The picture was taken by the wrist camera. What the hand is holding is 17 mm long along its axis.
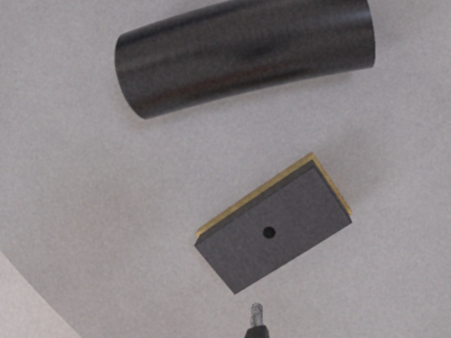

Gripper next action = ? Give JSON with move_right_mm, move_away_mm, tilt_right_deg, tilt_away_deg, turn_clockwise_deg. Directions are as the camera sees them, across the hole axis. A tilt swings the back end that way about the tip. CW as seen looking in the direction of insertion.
{"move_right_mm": 0.8, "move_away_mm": 0.2, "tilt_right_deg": -4, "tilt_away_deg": -2, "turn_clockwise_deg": 0}

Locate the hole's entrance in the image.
(269, 232)

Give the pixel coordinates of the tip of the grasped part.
(257, 307)

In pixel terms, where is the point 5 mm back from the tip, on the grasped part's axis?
(256, 319)

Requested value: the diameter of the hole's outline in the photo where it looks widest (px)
12

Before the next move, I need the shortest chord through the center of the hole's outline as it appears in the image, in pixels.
11

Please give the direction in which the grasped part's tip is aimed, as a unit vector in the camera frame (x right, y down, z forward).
[-0.03, -0.42, 0.91]

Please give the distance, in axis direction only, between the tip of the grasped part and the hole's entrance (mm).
50.5

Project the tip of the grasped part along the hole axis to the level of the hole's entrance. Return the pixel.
(267, 232)
